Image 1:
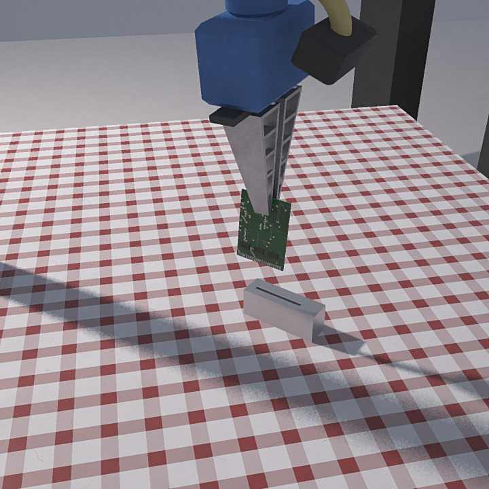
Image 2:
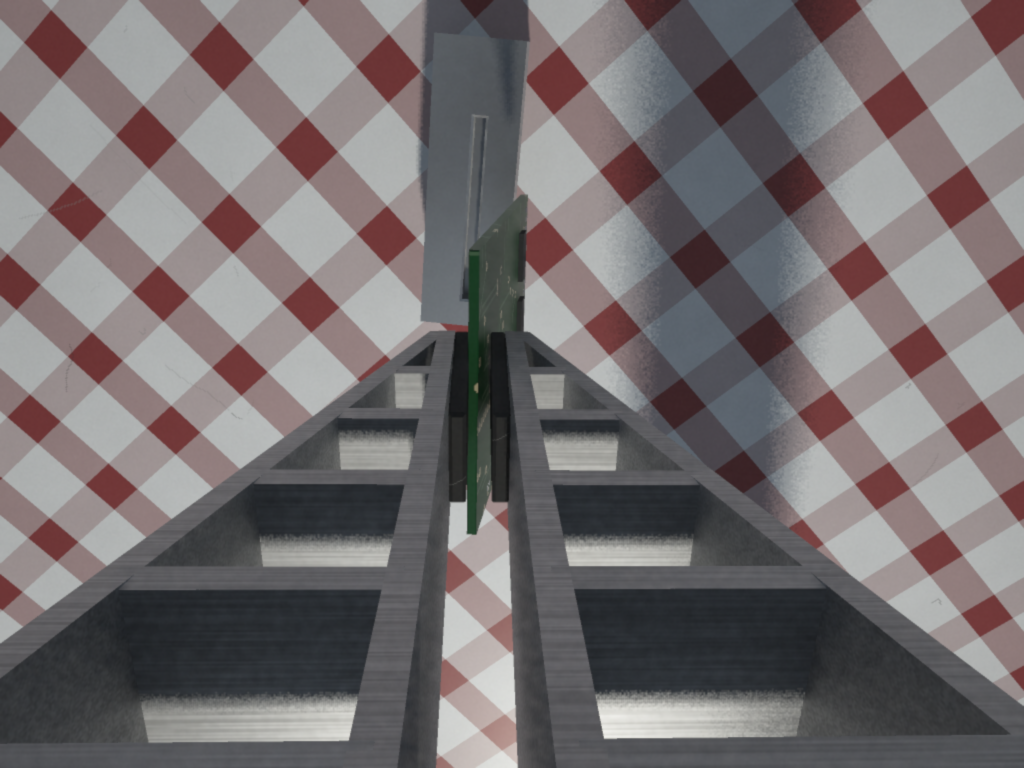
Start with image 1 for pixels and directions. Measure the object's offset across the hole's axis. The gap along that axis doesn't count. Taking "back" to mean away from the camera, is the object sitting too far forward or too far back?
too far forward

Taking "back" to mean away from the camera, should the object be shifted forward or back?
back

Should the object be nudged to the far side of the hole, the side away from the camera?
Yes

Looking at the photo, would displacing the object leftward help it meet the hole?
No

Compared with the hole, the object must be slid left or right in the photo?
Right

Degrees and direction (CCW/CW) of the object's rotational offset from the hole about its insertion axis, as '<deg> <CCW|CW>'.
3.7 CCW

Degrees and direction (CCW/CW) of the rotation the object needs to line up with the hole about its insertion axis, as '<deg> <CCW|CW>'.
3.7 CW

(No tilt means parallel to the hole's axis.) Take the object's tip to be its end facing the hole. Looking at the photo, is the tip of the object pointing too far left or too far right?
It's pointing too far left.

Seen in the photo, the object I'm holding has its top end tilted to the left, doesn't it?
No

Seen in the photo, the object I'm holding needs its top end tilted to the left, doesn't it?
Yes

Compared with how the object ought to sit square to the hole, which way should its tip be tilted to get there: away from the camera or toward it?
Away from the camera
